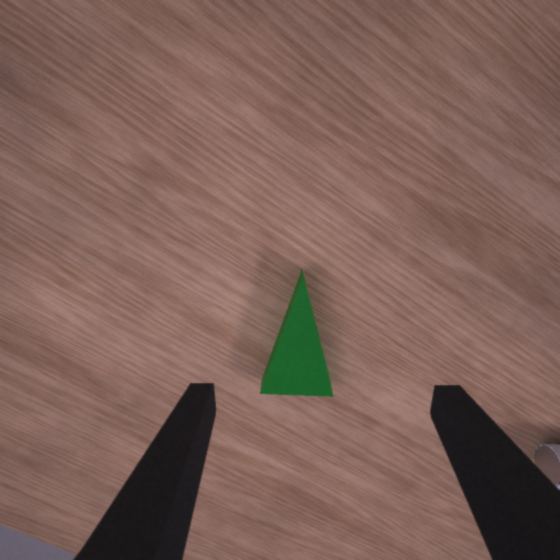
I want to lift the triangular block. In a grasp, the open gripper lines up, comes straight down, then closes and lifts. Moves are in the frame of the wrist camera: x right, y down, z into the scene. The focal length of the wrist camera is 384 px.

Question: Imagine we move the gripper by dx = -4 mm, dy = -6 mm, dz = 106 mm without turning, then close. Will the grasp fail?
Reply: No.
